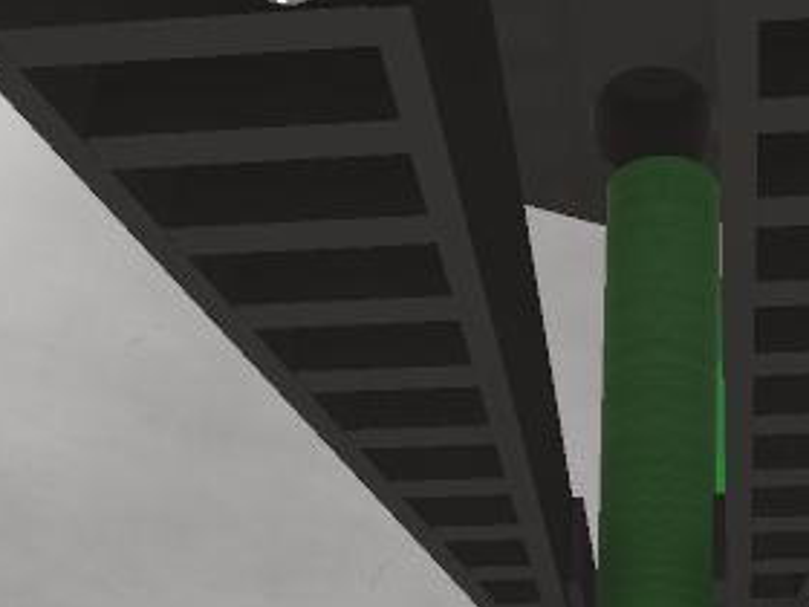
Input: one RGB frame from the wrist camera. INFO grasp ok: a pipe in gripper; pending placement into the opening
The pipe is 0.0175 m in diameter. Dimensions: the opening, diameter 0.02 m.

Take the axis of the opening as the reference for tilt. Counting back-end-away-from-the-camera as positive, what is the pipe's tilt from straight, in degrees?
14 degrees
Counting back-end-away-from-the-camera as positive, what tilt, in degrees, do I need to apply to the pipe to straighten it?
-14 degrees
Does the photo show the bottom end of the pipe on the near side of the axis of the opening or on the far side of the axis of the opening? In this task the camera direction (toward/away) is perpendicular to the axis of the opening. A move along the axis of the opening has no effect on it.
Far side
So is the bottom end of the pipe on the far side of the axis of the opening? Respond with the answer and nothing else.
Yes
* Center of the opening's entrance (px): (652, 124)
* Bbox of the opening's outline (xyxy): [589, 66, 716, 177]
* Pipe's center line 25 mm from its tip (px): (660, 342)
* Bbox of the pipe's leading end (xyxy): [607, 155, 719, 226]
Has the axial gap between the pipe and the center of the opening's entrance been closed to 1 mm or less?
No
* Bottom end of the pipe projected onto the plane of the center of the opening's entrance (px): (664, 141)
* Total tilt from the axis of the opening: 14°
